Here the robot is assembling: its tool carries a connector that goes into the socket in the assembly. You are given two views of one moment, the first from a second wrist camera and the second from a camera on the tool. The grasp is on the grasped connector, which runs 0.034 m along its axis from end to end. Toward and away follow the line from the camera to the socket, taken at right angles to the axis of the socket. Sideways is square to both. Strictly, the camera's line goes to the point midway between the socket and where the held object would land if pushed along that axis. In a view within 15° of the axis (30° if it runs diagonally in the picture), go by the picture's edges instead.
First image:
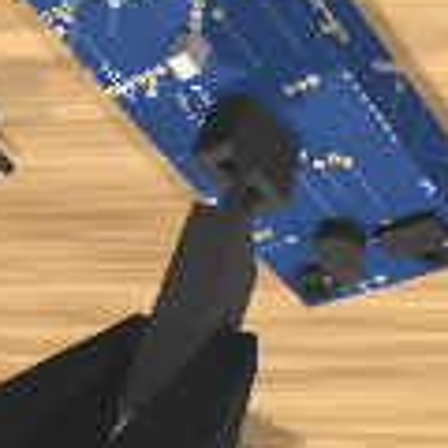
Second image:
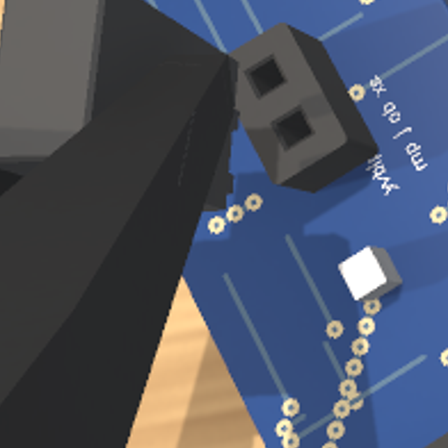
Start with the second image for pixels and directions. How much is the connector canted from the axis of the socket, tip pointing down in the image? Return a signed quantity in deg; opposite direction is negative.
4
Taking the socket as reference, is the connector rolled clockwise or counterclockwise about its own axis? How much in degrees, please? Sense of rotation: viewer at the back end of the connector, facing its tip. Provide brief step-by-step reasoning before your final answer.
Across its tip, its midline runs from (222, 194) to (230, 111)
Matched to the socket, that would run from (244, 188) to (208, 117)
So it's rolled about 30° clockwise
Answer: 30° clockwise
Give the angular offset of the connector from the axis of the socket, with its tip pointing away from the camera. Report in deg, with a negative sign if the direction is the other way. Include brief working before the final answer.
Tip at (226, 152)
30 mm back along its center line: (73, 80)
If it were straight, that would be at (40, 104)
The difference has a component of 20.6 px toward the camera
At about 15.1 px/mm, that's 20.6 / 15.1 = 1.4 mm
Its back end leans asin(1.4 / 30) = 3° that way, so its tip points away from the camera
Answer: 3
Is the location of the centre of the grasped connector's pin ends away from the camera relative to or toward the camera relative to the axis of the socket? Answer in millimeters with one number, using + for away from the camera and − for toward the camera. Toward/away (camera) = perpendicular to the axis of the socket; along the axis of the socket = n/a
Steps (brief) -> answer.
The second image: tip at (226, 152), socket at (279, 102)
The first image: tip at (246, 182), socket at (239, 182)
Let g be the gap along the axis, d the offset away from the second image's camera, and s the offset downward in the second image
s ≈ 5.1 mm
In the second image it looks 2.2 mm out along the axis: 0.37 g + 0.93 d - 0.04 s = 2.2
In the first image it looks -0.2 mm out along the axis: 0.75 g - 0.66 s = -0.2
Solving: g = 4.2 mm, d = 0.9 mm
Answer: 0.9
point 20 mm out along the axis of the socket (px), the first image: (199, 313)
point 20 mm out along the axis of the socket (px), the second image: (179, 65)
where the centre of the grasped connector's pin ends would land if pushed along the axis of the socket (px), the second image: (246, 157)
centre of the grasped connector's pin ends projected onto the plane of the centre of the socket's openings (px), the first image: (254, 157)
